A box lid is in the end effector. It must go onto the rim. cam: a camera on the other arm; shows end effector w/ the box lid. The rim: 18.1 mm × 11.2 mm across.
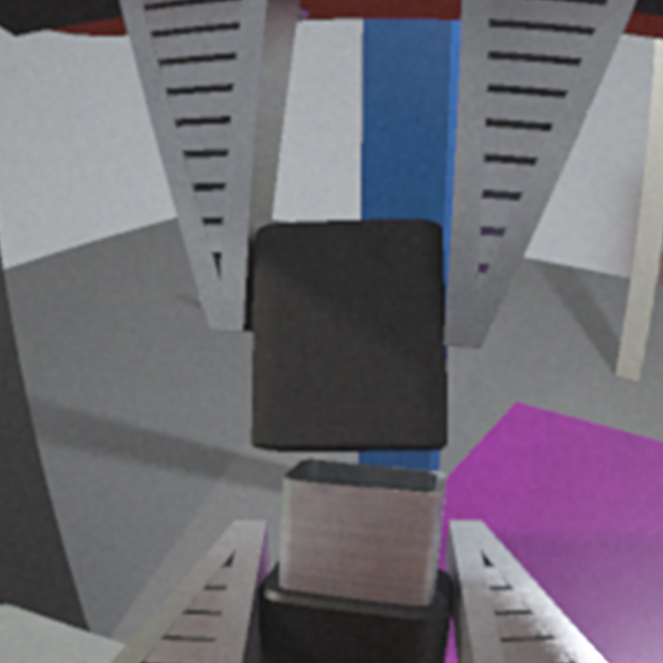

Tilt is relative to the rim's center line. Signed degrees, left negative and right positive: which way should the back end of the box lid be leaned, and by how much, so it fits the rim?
+4°
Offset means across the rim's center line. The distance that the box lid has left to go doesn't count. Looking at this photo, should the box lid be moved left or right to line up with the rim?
It should be moved right.
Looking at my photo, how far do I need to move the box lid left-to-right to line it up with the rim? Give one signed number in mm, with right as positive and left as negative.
+2 mm
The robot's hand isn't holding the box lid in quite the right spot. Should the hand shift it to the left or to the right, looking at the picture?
It should shift it to the right.
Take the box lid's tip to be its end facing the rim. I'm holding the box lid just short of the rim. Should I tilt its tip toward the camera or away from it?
Away from the camera.
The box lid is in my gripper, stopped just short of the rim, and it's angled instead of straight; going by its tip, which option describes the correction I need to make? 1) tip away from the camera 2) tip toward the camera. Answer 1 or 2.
1
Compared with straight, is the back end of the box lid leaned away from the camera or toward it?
Away from the camera
